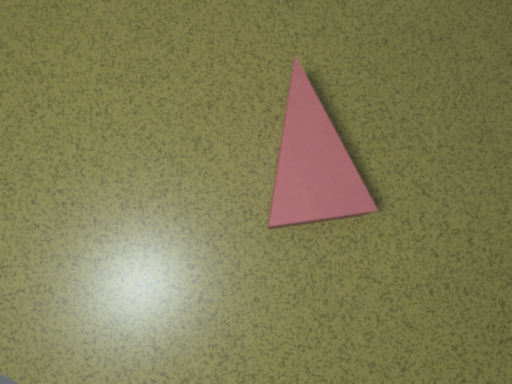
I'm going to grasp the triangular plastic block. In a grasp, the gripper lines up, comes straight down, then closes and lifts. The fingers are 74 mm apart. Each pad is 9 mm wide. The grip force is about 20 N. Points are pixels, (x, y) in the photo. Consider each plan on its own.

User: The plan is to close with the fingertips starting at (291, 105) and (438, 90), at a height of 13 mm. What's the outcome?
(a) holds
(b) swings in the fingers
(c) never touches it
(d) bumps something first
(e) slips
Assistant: d

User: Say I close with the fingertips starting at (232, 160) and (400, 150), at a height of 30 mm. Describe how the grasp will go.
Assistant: The fingers miss it, and close on air.

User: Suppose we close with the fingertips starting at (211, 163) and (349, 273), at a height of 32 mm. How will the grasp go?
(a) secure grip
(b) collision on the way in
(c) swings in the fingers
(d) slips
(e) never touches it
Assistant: e

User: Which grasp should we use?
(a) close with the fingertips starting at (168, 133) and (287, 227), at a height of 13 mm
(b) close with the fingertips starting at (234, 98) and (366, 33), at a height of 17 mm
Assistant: (b)
